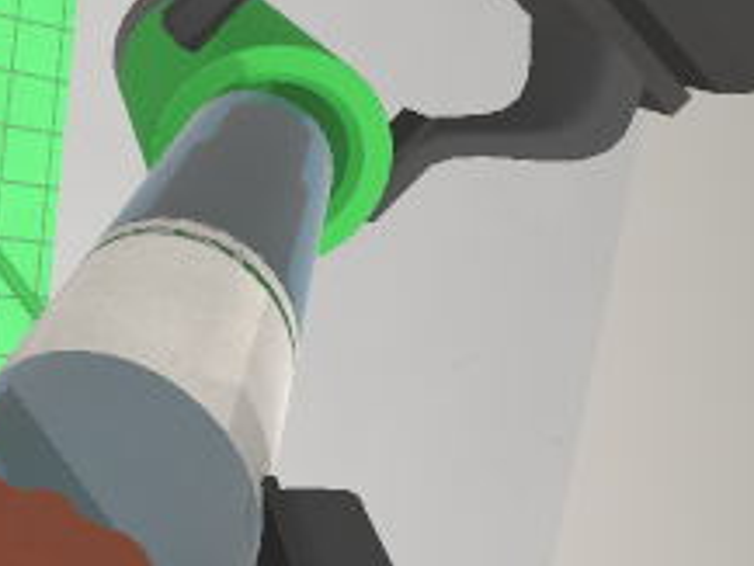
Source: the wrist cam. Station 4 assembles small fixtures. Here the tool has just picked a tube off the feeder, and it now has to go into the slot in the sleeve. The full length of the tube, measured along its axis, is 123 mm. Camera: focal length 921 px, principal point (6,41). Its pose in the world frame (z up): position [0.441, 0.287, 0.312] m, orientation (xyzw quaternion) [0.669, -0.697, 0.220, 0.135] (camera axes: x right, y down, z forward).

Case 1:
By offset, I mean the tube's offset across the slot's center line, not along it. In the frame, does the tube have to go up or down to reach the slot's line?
It has to go down in the frame.
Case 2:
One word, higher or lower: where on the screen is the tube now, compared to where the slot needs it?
higher
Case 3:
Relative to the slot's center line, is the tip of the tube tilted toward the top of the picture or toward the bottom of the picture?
Down
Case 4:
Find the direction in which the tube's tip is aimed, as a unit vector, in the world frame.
[0.26, -0.78, -0.57]
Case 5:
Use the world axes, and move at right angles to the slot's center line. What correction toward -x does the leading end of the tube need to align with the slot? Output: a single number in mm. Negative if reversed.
2.2
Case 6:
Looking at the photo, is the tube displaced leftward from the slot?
Yes
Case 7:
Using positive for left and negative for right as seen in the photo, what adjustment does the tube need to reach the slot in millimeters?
-4.8 mm
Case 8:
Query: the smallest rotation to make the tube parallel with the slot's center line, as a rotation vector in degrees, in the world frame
[20, 1, 8]
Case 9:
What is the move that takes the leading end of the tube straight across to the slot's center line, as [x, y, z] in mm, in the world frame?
[-2.2, -4.4, 1.7]
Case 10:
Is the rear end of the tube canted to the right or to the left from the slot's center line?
Left
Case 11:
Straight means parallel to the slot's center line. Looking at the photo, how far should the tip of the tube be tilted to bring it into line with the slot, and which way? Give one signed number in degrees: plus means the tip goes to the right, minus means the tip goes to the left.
-22°
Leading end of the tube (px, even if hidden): (253,162)
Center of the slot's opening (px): (271,160)
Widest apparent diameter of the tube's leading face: 141 px
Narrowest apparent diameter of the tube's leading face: 126 px
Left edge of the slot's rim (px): (191,160)
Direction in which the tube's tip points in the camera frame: [0.38, -0.19, 0.90]
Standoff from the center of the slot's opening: 5.7 mm
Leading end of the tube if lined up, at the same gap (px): (280,172)
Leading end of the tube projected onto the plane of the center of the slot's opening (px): (246,150)
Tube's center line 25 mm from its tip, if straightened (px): (294,223)
